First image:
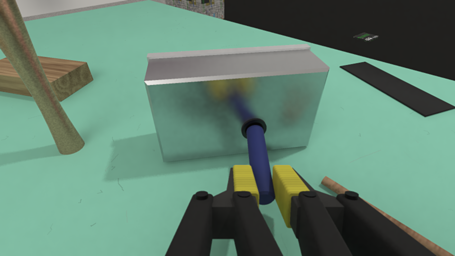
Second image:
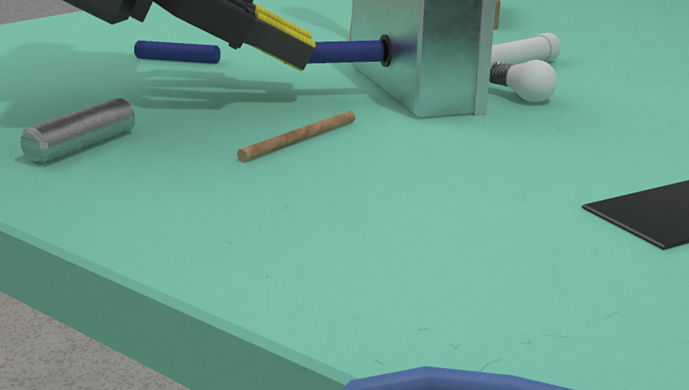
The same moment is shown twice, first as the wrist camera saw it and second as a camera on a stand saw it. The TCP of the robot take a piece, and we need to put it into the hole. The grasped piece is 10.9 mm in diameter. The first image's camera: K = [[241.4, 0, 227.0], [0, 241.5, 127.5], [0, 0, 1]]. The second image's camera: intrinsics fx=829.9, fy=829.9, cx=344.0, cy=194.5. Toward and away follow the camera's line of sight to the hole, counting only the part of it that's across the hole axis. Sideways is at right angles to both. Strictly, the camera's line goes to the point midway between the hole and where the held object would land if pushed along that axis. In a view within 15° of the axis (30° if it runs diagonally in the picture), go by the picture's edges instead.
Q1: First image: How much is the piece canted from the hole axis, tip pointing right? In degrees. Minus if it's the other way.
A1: 8.7

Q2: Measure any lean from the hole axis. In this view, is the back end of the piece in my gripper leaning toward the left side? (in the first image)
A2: Yes
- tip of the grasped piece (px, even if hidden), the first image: (254, 130)
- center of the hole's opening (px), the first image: (254, 130)
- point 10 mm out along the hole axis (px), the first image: (258, 140)
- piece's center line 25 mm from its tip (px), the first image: (258, 159)
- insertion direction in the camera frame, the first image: [-0.16, -0.62, 0.77]
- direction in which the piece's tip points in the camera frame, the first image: [0.00, -0.63, 0.77]
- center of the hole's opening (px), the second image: (383, 50)
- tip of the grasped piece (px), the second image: (382, 50)
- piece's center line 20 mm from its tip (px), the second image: (343, 51)
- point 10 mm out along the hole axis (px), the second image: (365, 51)
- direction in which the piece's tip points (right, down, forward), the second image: [0.99, -0.05, 0.13]
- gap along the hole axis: 1 mm
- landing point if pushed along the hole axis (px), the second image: (383, 50)
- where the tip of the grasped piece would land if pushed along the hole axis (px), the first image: (254, 129)
